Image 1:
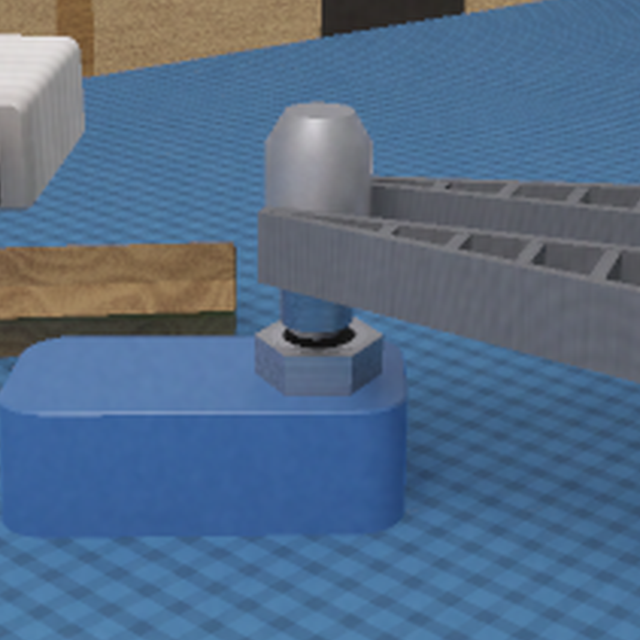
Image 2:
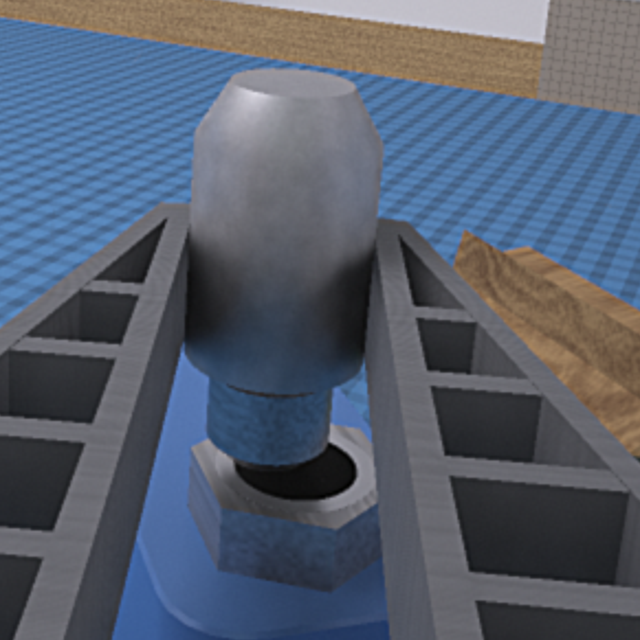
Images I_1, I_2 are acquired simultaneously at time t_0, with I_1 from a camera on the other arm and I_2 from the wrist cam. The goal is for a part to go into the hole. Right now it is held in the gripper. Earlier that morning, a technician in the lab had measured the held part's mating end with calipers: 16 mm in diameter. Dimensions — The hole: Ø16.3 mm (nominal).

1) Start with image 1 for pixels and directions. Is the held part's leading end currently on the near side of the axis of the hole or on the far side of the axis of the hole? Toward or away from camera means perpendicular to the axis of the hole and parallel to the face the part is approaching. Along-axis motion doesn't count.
Near side

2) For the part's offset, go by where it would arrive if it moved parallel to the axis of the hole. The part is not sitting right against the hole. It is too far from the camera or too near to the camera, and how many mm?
Too near to the camera, by 4.0 mm.
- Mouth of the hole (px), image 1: (319, 334)
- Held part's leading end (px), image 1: (316, 329)
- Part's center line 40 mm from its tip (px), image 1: (319, 152)
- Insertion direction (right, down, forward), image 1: [-0.04, 0.98, 0.19]
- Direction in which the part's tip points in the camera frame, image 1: [-0.04, 0.98, 0.19]
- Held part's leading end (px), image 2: (266, 447)
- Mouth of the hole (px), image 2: (295, 465)
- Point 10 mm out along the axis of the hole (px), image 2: (300, 397)
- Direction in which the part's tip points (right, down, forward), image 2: [-0.05, 0.96, 0.27]
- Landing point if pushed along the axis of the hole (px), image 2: (264, 466)
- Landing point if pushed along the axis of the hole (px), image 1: (316, 341)

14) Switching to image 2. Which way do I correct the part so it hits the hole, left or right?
right

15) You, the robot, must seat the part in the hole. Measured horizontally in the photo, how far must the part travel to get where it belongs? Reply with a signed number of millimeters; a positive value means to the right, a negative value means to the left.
+4.0 mm

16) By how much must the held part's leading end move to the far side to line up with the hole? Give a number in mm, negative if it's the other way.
1.0

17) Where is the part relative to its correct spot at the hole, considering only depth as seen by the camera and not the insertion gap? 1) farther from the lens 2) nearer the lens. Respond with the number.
2
